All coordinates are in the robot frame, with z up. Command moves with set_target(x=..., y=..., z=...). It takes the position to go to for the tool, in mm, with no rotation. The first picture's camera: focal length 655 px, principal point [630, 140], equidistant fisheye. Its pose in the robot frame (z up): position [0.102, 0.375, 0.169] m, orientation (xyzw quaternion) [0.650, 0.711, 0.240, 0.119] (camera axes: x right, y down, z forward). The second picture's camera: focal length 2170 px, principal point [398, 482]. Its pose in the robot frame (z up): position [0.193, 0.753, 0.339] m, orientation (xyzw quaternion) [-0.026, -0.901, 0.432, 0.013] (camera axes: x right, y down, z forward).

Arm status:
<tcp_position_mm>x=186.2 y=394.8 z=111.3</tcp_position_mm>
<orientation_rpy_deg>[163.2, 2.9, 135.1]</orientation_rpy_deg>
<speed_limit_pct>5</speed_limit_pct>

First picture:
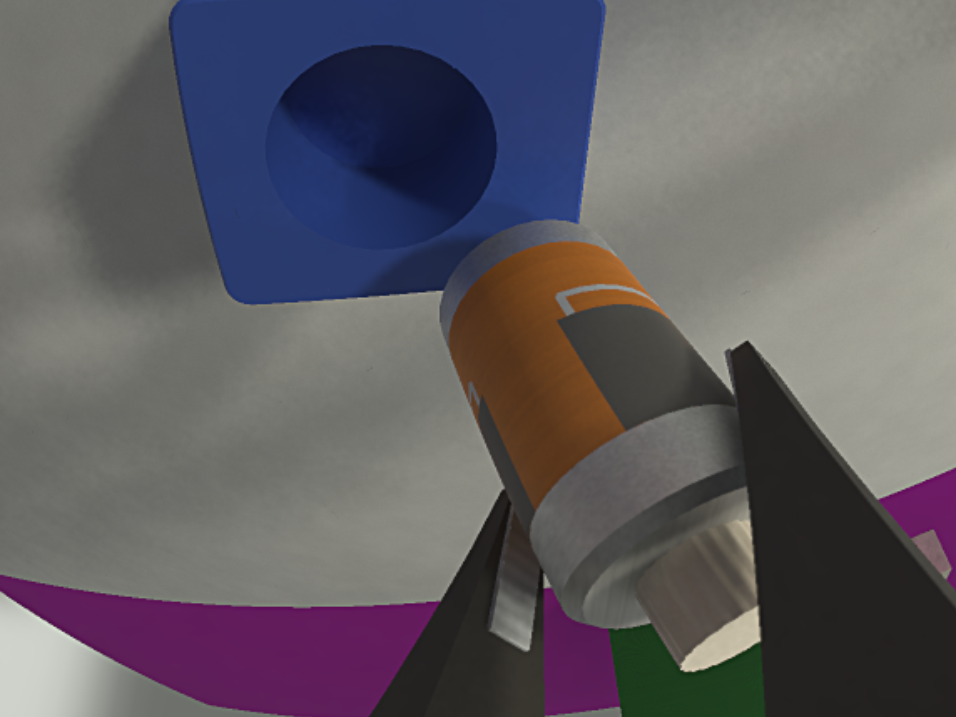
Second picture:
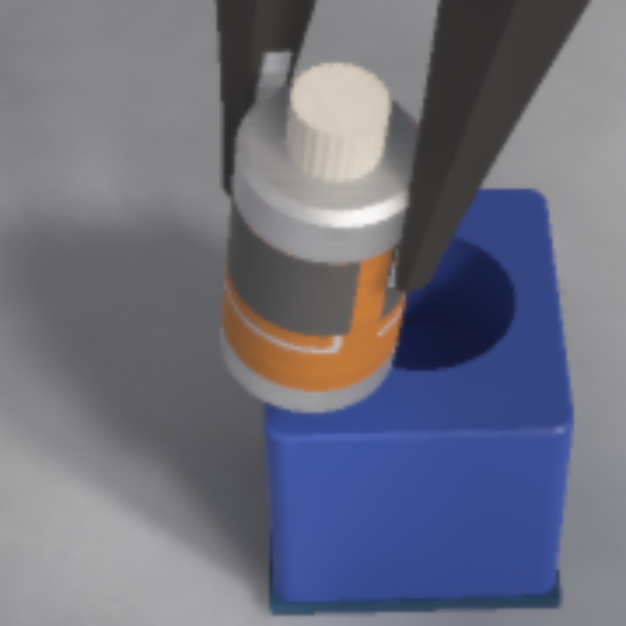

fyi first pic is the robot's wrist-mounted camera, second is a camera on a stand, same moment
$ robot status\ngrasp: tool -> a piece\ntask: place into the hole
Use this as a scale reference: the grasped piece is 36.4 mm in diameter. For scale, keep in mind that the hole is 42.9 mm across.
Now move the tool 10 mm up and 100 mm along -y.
set_target(x=186.2, y=294.8, z=121.3)

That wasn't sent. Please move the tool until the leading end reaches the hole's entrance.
set_target(x=160.6, y=367.1, z=103.7)

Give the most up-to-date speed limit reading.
5%
